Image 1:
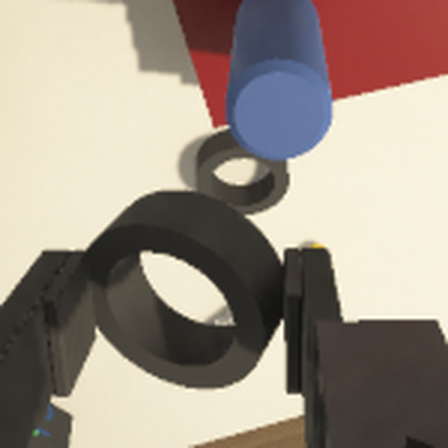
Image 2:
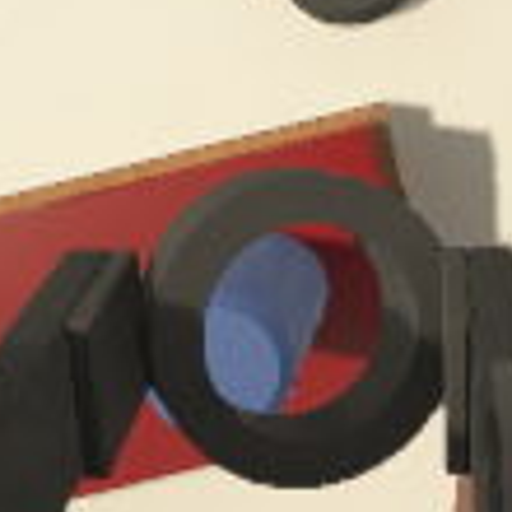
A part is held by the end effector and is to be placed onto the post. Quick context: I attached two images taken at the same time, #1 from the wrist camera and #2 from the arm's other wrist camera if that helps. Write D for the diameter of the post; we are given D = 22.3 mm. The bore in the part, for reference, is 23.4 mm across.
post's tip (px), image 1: (279, 115)
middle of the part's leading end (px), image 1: (199, 272)
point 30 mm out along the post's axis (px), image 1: (280, 187)
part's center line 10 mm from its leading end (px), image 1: (173, 306)
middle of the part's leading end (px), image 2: (286, 314)
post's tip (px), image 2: (215, 370)
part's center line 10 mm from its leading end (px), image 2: (310, 330)
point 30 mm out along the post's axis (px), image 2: (171, 435)
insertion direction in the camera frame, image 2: [-0.03, -0.15, 0.99]
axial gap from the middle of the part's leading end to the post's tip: 33 mm
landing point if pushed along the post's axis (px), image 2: (313, 264)
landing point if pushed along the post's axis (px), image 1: (212, 182)
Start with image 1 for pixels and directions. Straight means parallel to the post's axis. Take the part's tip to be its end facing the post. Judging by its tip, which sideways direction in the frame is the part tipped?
Right
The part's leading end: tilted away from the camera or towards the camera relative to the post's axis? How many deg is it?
4° towards
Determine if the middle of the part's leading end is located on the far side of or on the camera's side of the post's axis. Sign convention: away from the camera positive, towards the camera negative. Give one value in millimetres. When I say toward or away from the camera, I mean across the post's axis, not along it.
16
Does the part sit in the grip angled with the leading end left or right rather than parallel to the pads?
right
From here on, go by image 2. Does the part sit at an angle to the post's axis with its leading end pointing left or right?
left
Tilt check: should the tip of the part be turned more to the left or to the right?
right
